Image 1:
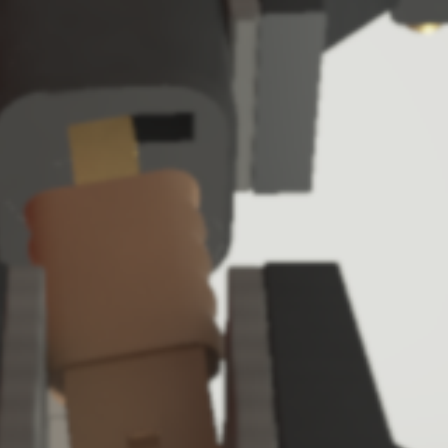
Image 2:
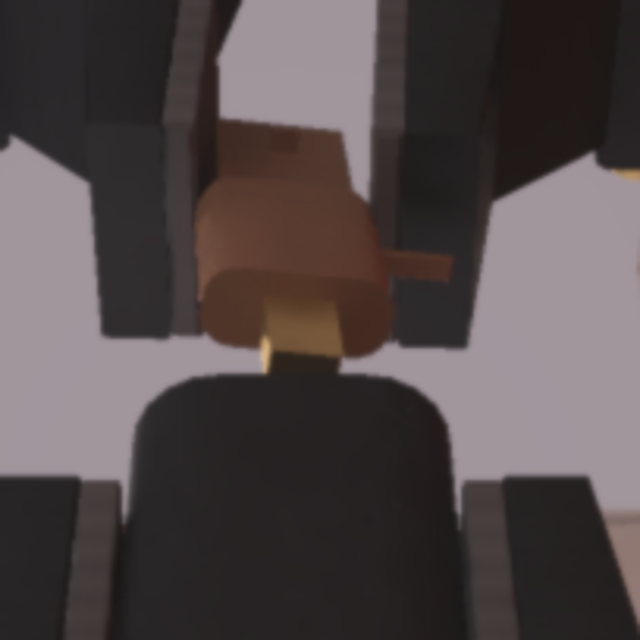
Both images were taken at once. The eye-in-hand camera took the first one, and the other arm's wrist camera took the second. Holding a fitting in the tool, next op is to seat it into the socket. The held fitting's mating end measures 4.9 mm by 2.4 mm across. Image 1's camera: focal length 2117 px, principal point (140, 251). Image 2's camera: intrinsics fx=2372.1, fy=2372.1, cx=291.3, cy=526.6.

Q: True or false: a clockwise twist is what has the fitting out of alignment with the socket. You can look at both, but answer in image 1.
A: False

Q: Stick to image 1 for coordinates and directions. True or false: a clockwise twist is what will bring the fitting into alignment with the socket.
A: True

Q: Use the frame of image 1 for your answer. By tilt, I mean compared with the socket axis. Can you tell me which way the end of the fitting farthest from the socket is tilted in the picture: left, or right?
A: Right

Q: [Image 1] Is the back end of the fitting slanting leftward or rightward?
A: It slants rightward.

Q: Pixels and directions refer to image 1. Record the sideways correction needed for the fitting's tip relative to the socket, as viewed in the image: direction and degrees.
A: Right, 3°

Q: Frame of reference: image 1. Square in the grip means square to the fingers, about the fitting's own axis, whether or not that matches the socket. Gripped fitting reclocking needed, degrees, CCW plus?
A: -7°

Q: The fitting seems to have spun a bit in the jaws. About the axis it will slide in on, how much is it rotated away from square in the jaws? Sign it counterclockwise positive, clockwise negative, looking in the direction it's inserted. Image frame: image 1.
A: 7°

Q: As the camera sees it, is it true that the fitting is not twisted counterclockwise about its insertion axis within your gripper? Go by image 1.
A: No

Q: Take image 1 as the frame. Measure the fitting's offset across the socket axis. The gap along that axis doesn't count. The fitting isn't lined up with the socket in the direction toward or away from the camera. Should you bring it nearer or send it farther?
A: Farther

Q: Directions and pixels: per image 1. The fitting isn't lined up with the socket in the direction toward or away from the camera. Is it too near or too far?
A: Too near

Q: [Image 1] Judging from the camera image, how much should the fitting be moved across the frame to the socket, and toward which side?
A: 5 mm toward the right

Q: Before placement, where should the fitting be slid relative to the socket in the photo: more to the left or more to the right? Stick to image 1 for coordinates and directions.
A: It should be slid more to the right.

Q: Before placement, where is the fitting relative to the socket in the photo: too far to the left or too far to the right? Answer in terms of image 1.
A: It's too far to the left.

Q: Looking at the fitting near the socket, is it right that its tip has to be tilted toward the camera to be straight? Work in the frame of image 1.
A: No

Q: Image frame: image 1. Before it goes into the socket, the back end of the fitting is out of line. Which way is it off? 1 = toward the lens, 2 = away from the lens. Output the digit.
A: 2

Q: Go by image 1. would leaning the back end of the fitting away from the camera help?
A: no
